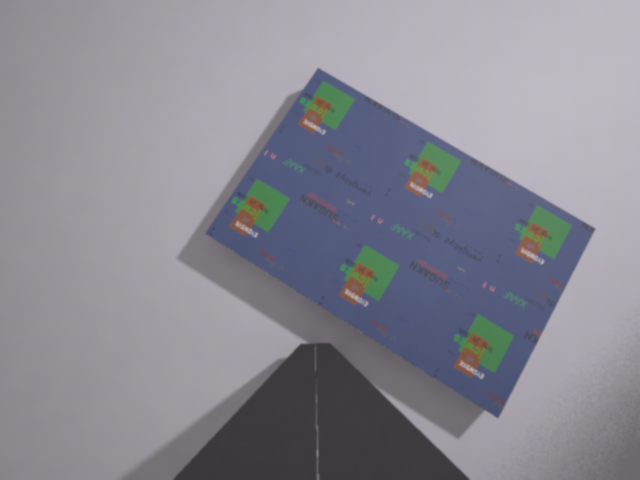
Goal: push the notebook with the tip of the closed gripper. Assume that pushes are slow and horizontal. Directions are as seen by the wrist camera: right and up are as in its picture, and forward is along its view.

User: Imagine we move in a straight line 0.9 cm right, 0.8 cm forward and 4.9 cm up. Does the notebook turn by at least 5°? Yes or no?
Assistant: Yes

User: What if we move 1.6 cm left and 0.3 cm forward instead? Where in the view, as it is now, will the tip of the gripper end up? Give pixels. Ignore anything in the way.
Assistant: [278, 358]
